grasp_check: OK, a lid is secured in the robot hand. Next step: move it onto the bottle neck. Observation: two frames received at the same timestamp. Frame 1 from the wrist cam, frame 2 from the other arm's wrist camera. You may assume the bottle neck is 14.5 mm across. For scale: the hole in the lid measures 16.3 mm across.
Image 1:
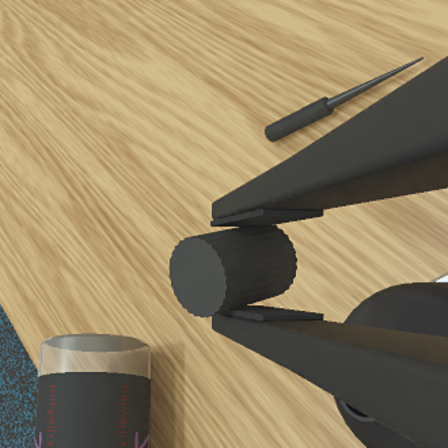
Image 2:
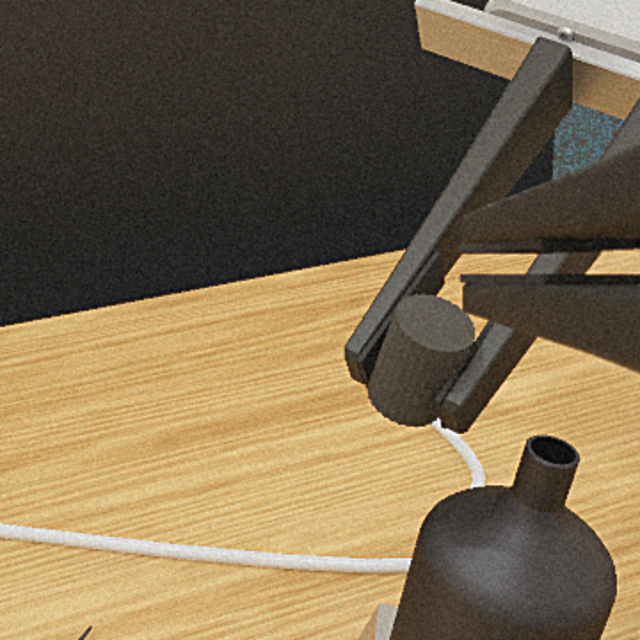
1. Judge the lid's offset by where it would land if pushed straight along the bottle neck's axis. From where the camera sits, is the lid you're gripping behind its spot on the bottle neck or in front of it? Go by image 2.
In front
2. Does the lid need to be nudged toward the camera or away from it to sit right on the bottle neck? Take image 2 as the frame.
Away from it
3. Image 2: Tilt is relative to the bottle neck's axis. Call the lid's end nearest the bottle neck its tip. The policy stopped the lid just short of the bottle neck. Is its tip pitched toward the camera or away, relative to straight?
Its tip is pitched away from the camera.
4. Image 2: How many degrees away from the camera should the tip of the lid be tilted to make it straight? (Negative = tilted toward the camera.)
-11°
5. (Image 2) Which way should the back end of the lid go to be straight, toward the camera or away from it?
Away from the camera, by 11°.
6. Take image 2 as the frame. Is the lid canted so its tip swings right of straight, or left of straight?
Left
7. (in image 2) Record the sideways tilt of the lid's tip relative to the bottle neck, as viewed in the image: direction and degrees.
Left, 7°
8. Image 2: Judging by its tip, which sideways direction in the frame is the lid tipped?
Left
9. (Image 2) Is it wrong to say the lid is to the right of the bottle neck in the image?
Yes
